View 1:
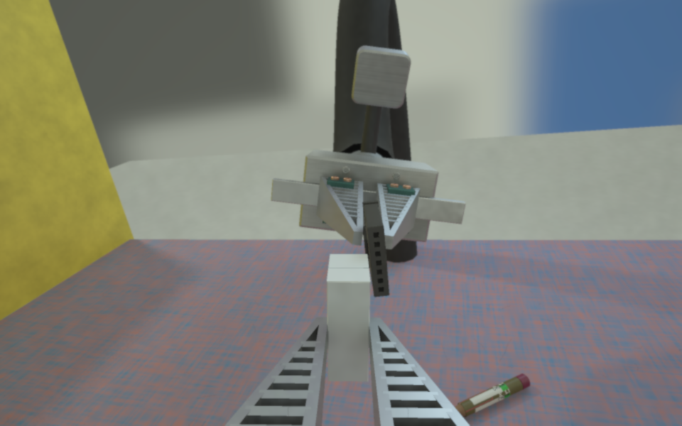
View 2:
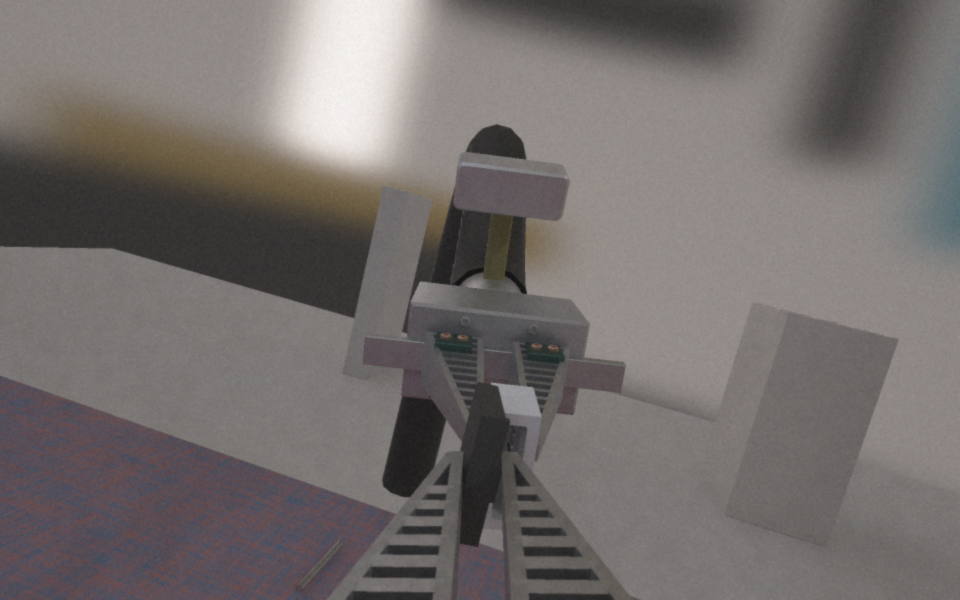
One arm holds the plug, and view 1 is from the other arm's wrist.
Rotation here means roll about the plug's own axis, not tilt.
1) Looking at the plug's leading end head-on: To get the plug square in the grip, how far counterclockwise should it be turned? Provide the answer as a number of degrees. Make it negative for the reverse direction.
-13
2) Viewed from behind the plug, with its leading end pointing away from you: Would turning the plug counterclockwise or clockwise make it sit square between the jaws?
counterclockwise
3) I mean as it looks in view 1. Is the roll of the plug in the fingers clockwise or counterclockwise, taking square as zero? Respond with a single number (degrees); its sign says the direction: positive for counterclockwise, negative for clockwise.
13
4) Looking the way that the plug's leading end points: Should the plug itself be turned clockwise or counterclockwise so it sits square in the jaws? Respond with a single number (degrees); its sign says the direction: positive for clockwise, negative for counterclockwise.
-13
